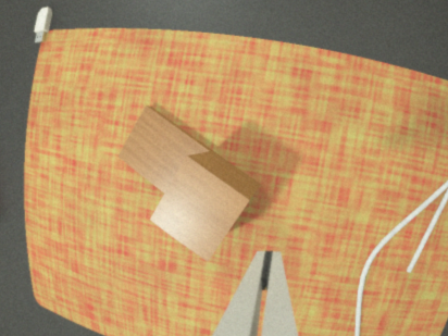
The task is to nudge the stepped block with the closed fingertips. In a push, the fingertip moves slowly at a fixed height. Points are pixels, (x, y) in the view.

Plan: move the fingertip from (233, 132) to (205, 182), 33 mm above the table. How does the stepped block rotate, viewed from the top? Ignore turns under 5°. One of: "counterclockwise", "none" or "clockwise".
none
